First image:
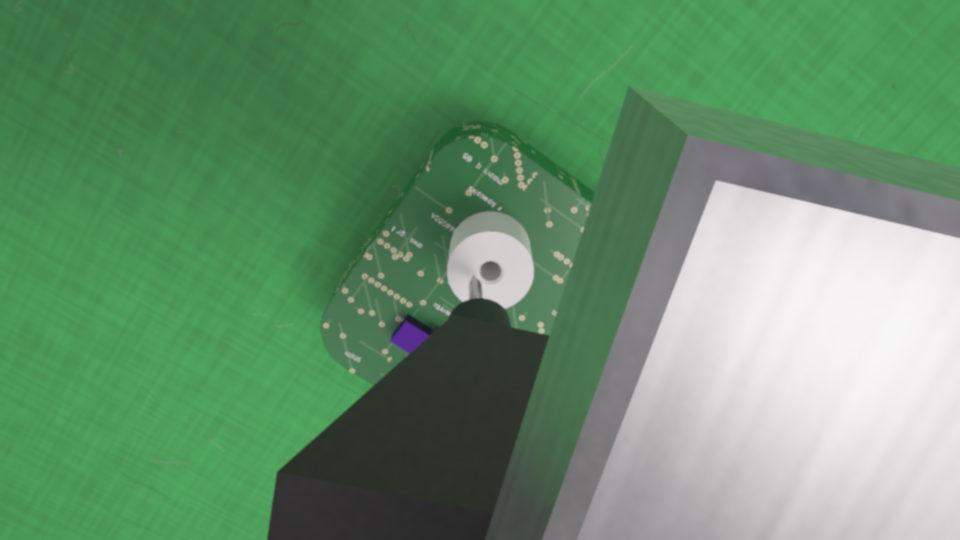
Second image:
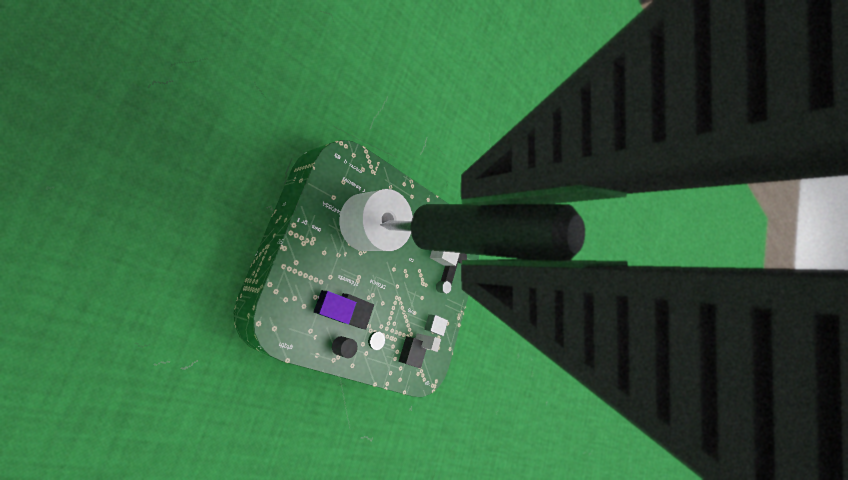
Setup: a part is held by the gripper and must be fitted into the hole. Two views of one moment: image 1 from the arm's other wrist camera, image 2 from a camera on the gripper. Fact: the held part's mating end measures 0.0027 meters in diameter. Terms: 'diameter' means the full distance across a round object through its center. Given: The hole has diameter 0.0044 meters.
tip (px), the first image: [474, 275]
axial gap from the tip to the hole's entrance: 0.2 mm
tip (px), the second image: [380, 224]
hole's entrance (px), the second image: [388, 220]
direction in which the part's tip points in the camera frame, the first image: [-0.05, -0.48, 0.88]

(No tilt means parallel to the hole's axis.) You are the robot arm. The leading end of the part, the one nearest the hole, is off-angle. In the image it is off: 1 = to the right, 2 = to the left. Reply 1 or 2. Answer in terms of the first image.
2

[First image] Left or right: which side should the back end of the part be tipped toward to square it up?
Left

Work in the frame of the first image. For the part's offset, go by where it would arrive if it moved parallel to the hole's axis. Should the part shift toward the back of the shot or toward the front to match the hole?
Toward the front

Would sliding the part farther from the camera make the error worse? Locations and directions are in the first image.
Yes
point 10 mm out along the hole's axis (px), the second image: [411, 218]
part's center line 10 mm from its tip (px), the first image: [476, 301]
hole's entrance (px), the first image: [490, 272]
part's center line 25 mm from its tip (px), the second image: [448, 228]

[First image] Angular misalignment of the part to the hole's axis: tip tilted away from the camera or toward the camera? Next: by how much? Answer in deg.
5 degrees toward

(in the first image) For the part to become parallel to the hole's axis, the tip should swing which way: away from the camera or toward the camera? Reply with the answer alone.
away
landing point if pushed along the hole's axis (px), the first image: [474, 275]
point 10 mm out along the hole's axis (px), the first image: [490, 294]
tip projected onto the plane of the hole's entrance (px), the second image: [380, 224]
